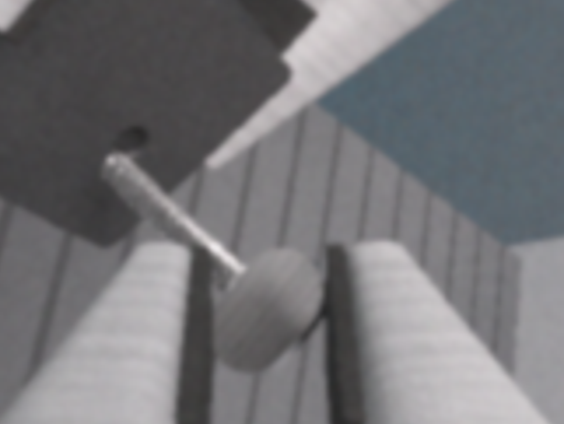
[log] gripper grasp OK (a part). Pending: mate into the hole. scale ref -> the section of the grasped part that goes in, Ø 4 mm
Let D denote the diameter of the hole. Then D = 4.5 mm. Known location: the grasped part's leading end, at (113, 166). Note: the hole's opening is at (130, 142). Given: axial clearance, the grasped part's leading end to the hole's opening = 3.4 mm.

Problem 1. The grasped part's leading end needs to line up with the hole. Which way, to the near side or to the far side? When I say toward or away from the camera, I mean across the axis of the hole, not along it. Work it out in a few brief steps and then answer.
Leading end at (113, 166), hole at (130, 142)
Gap along the axis ≈ 3.4 mm
Pushed straight in, it lands at (104, 148)
Its miss has a component of 6.7 px to the near side
Scale that way ≈ 5.47 px/mm
Offset = 6.7 / 5.47 = 1.2 mm
=> far side

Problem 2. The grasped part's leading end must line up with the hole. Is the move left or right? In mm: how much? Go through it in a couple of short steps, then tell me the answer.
Leading end at (113, 166), hole at (130, 142)
Gap along the axis ≈ 3.4 mm
Pushed straight in, it lands at (104, 148)
Its miss has a component of 25.6 px left
Scale that way ≈ 7.9 px/mm
Offset = 25.6 / 7.9 = 3.2 mm
=> right, 3.2 mm

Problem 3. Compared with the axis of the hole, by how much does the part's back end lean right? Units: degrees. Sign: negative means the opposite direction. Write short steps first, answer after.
Leading end at (113, 166)
30 mm back along its center line: (275, 318)
If it were straight, that would be at (214, 350)
The difference has a component of 69.0 px right
At about 9.41 px/mm, that's 69.0 / 9.41 = 7.3 mm
Its back end leans asin(7.3 / 30) = 14° that way, so its leading end points left
=> 14
